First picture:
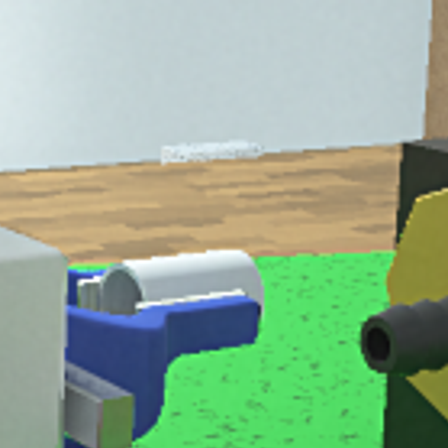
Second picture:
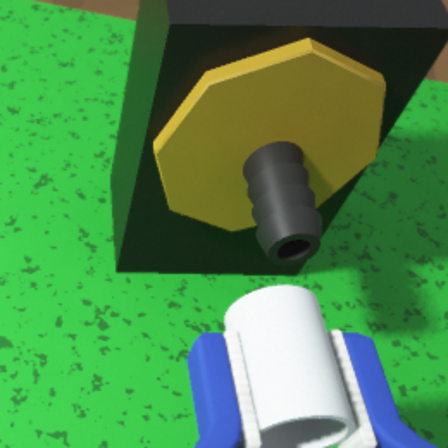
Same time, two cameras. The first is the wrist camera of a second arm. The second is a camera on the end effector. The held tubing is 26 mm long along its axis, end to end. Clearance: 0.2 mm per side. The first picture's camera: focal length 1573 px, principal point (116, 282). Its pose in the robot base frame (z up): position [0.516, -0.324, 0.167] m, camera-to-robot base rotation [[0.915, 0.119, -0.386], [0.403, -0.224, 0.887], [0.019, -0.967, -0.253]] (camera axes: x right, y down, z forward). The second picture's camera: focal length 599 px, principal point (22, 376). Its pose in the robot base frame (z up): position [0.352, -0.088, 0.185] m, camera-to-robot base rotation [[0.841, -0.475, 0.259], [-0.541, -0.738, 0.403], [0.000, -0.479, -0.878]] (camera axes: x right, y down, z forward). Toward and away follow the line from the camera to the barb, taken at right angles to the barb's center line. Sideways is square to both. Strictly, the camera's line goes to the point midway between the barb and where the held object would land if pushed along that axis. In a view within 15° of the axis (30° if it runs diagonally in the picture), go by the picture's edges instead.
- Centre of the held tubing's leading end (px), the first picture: (238, 293)
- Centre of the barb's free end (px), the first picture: (378, 344)
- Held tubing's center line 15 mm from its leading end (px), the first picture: (171, 302)
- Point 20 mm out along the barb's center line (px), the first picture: (293, 360)
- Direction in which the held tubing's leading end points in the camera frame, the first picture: [0.83, -0.10, 0.54]
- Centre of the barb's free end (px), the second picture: (293, 250)
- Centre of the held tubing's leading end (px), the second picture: (269, 311)
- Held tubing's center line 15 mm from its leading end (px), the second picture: (287, 381)
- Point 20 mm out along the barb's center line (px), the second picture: (312, 326)
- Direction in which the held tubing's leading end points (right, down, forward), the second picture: [0.00, -0.87, 0.50]
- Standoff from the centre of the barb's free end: 23.5 mm
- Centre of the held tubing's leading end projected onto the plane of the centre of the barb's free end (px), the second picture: (250, 217)
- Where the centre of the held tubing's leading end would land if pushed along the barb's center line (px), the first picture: (336, 278)
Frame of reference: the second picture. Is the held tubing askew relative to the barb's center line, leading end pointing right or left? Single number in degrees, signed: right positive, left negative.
-2
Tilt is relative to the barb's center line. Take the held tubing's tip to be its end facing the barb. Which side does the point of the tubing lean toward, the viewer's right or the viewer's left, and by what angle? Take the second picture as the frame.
The viewer's left, 2°
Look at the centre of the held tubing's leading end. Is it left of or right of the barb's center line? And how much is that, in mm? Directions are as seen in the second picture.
6.9 mm left
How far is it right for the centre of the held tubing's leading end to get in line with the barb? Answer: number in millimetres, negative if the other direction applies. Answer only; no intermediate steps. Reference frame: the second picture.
+6.9
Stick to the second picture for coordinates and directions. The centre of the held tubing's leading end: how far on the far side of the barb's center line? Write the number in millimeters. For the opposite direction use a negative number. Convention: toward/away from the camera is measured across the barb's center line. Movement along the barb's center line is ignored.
-14.5
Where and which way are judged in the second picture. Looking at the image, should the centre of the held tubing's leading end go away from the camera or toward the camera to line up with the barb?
Away
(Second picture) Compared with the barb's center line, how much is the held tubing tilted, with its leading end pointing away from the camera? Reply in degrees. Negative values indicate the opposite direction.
0
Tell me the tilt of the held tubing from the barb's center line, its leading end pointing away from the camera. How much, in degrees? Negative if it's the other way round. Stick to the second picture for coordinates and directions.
0
